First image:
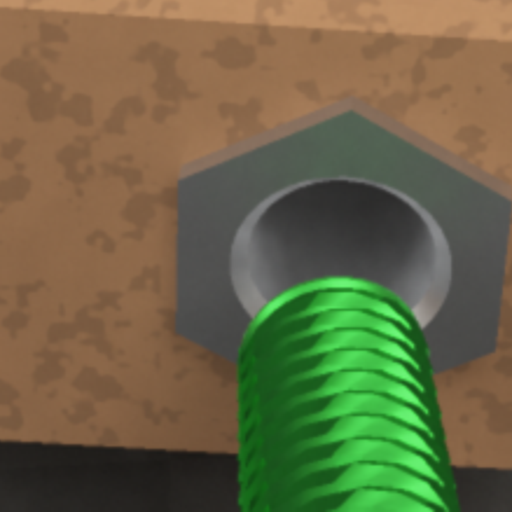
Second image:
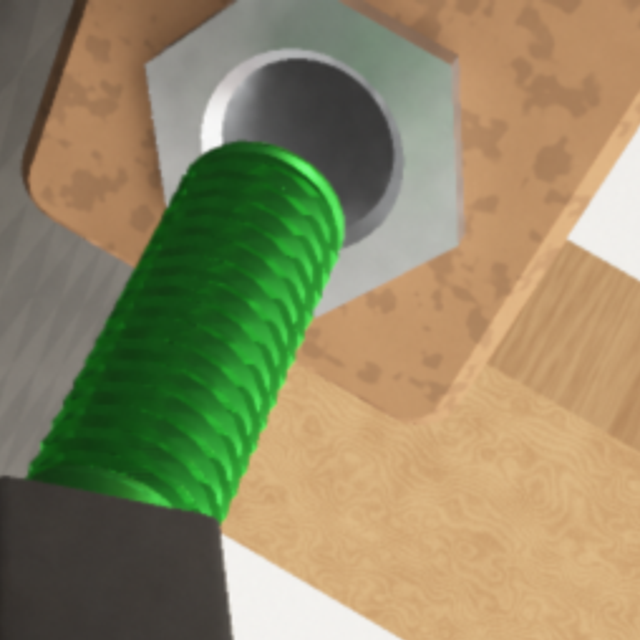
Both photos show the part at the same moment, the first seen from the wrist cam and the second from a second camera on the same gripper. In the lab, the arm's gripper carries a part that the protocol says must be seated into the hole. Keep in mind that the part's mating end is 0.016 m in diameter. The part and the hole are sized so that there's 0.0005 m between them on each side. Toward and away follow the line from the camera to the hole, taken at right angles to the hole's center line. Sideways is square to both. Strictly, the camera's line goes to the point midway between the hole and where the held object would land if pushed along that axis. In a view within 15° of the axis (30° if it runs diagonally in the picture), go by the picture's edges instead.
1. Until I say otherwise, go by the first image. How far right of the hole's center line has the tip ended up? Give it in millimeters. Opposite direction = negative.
0
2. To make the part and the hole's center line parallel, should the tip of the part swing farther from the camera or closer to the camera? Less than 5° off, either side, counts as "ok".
closer
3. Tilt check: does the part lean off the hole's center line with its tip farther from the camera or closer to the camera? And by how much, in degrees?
7° farther
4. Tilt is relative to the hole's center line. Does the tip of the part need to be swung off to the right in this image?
Yes.
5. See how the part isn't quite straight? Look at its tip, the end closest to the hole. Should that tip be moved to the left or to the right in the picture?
Right
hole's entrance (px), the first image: [341, 268]
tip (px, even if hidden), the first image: [331, 353]
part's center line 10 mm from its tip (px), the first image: [340, 433]
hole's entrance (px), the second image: [300, 154]
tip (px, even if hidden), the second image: [262, 213]
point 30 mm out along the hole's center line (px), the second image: [178, 318]
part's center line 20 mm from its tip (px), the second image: [190, 362]
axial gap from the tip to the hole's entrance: 11 mm
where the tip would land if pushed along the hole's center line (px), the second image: [304, 156]
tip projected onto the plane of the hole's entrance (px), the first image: [340, 265]
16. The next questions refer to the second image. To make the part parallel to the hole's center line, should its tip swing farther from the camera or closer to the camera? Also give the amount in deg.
6° farther
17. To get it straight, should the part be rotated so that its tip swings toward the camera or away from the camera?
Away from the camera
